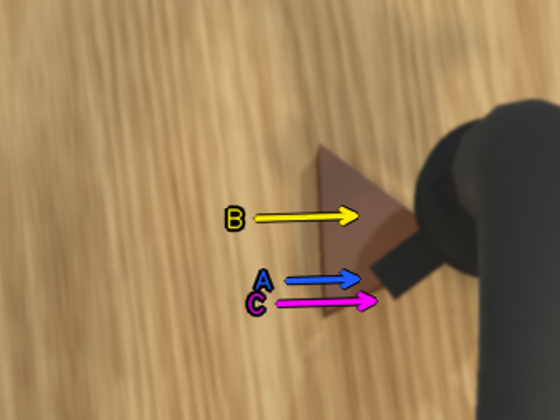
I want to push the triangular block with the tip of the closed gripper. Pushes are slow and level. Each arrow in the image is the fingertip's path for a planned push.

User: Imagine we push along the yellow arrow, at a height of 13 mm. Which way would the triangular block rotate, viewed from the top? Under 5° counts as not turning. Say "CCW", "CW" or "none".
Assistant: CW
